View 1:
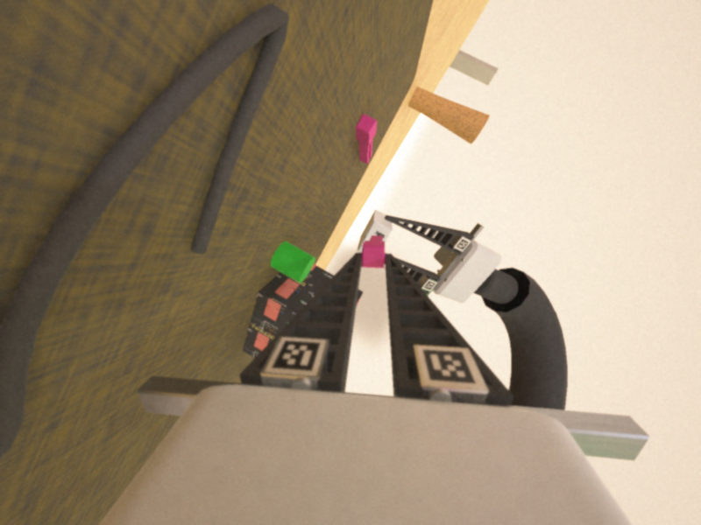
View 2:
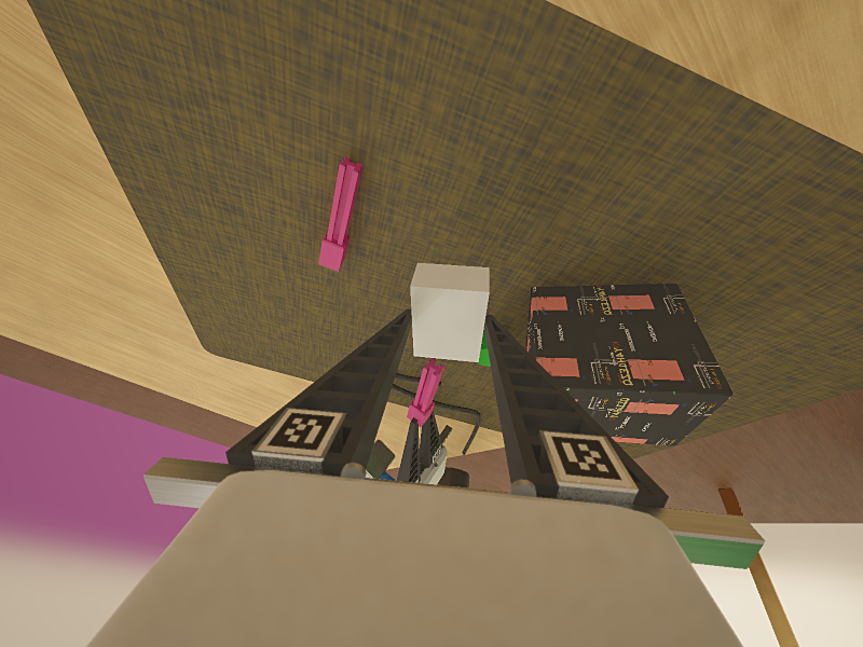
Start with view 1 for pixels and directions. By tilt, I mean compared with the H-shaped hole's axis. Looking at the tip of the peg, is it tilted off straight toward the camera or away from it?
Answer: Away
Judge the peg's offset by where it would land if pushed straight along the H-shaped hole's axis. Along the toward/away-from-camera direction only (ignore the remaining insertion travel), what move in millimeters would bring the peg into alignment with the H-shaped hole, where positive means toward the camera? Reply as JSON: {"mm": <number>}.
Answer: {"mm": -3}
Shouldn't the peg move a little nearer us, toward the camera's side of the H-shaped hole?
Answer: No
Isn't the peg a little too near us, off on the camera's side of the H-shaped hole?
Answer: Yes
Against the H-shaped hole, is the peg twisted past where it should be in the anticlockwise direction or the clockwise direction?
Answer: anticlockwise
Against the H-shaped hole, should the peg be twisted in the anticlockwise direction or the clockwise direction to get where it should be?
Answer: clockwise
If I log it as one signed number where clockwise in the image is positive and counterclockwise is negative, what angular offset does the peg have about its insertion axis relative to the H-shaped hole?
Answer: -27°
